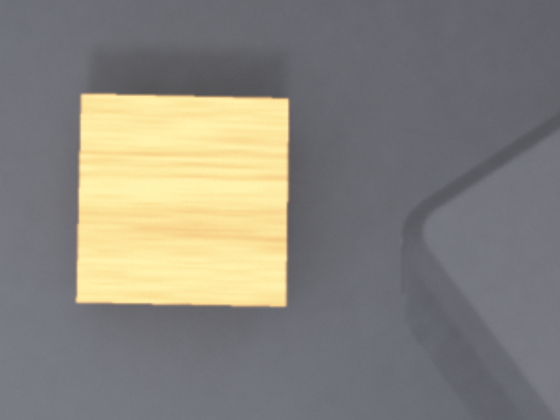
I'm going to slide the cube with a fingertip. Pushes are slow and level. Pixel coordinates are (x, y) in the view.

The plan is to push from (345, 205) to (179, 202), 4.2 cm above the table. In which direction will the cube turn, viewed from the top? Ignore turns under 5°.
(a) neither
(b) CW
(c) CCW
a
